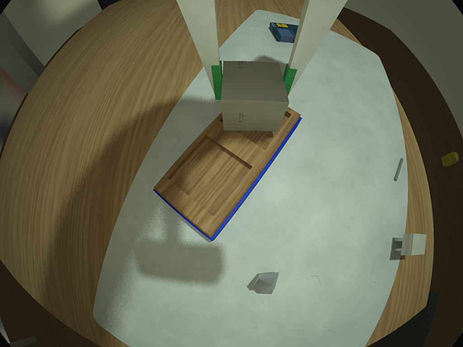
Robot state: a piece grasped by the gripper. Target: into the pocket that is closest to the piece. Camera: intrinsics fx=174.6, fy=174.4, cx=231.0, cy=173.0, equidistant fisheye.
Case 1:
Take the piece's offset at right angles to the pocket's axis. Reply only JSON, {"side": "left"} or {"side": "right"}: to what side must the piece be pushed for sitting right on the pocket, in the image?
{"side": "right"}

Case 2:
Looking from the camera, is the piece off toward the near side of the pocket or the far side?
Far side

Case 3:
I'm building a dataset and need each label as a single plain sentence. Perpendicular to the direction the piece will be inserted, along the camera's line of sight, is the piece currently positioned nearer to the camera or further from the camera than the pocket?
It is positioned further from the camera.

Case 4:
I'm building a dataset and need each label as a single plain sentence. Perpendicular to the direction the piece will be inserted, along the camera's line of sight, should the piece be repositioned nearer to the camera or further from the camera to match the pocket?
It should be repositioned nearer to the camera.
